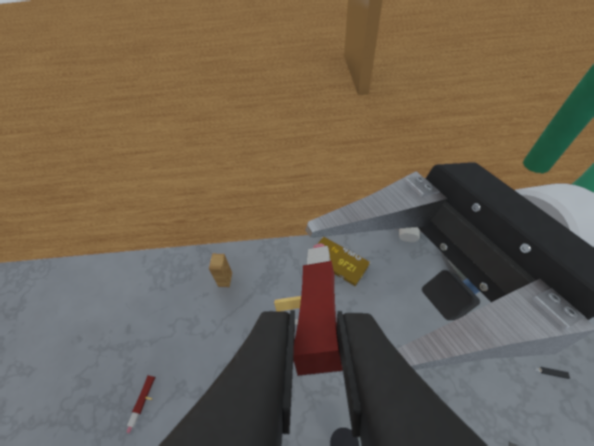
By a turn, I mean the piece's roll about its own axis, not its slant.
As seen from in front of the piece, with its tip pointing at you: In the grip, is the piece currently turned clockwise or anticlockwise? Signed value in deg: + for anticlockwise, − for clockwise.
-12
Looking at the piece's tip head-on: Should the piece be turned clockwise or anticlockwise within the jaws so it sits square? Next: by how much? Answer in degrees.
12° anticlockwise
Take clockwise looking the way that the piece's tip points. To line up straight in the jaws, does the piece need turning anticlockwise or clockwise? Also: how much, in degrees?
12° clockwise
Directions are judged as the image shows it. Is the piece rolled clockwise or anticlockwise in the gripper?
Anticlockwise
